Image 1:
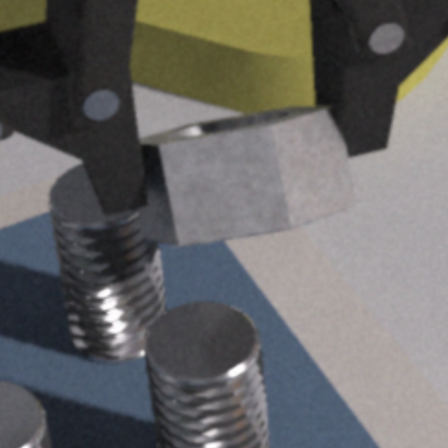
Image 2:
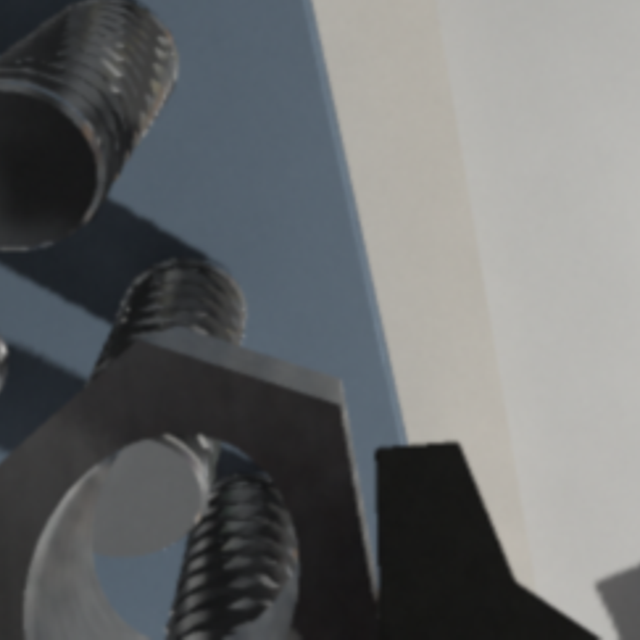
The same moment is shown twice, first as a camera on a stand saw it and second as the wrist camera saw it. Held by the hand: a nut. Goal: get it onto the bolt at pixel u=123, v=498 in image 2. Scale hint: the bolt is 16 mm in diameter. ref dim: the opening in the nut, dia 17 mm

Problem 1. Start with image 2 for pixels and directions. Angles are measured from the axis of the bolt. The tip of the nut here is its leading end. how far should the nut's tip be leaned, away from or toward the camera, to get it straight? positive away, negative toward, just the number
-33°
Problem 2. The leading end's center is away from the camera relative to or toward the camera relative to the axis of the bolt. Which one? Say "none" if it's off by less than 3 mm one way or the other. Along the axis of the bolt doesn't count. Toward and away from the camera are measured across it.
Toward
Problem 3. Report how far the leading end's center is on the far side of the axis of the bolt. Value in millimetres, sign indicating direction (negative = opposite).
-11.1
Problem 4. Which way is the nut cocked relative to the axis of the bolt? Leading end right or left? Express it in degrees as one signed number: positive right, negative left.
8
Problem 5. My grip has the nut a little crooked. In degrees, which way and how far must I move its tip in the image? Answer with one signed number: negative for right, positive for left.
8°
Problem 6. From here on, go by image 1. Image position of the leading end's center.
(248, 223)
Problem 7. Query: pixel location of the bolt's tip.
(201, 339)
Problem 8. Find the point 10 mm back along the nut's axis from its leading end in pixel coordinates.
(234, 150)
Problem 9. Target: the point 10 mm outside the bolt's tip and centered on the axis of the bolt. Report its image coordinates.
(195, 283)
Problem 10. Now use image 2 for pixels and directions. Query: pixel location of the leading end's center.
(201, 518)
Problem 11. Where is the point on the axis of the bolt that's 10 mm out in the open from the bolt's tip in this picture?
(88, 604)
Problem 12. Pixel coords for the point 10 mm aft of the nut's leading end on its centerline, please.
(176, 563)
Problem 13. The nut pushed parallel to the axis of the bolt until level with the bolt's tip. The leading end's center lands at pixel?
(223, 417)
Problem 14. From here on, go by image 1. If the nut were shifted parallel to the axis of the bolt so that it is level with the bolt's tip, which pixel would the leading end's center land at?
(253, 280)
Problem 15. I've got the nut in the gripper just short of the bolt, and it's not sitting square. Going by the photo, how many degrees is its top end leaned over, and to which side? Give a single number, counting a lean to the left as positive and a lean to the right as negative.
5°
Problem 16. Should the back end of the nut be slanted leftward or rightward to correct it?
It should be slanted rightward.
